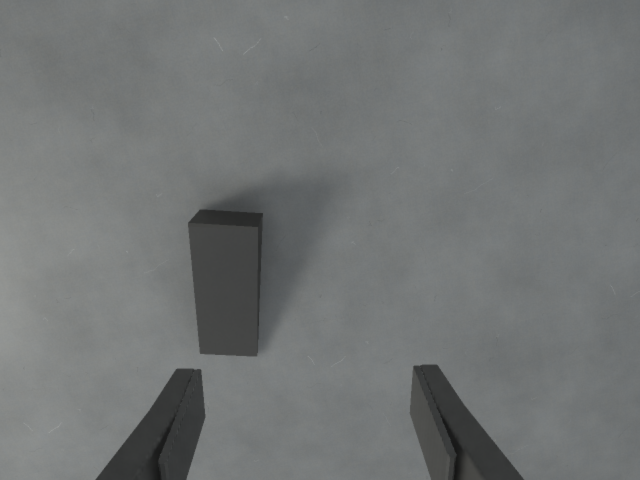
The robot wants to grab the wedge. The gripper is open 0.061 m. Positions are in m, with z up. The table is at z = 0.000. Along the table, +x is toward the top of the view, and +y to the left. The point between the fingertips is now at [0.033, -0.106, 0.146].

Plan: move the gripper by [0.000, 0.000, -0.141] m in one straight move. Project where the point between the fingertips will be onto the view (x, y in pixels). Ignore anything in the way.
[306, 241]

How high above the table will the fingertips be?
0.005 m

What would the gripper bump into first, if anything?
The wedge
